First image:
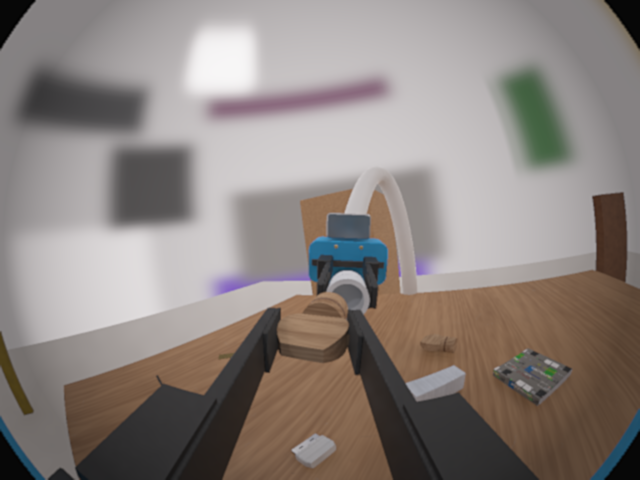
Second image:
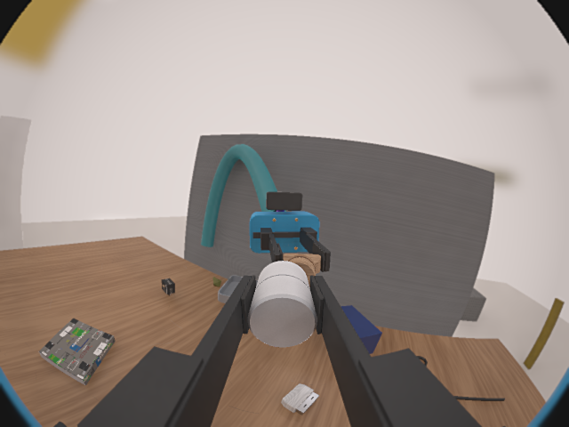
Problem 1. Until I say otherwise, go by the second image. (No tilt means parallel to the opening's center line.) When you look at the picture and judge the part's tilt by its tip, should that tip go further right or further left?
The tip should go further right.
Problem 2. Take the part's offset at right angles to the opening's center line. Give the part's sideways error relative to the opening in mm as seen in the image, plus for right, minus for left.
+11.7 mm
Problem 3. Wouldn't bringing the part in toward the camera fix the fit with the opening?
Yes
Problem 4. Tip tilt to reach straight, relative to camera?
4° away from the camera.
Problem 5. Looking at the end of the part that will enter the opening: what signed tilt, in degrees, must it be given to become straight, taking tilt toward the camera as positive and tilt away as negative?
-4°
